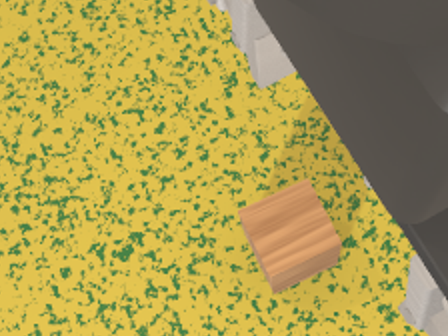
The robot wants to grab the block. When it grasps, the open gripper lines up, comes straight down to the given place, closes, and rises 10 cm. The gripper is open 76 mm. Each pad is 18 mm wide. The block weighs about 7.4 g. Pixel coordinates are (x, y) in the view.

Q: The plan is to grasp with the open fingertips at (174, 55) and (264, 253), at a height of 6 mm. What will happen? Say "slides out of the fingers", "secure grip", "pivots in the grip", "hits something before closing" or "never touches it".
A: hits something before closing
